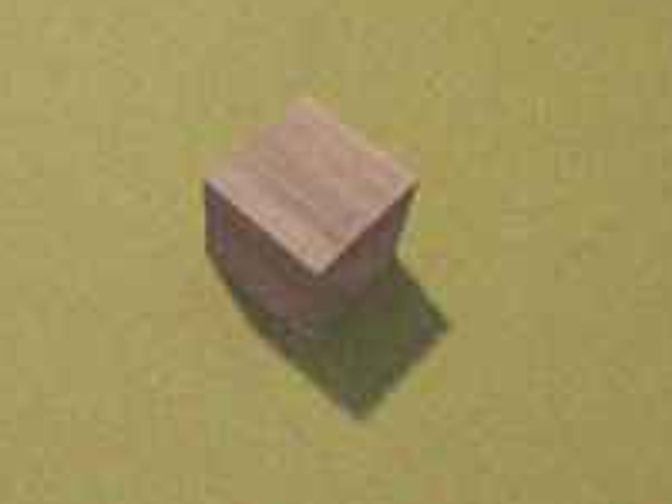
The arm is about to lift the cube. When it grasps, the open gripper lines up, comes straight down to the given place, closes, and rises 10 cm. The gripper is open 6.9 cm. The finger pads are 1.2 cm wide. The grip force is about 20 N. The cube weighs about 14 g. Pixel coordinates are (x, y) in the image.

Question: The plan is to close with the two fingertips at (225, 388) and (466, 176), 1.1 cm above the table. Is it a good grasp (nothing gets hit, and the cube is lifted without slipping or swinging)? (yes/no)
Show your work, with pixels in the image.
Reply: Way in: clear.
The fingers overlap it by 1.8 cm from their tips.
Width at the pads: 2.7 cm
Once gripped, the pads press on it head-on.
Weight: about 14 g
Center of mass: (305, 218), 1.3 cm horizontally from the middle of where it's gripped
The pads can hold that.
Answer: yes
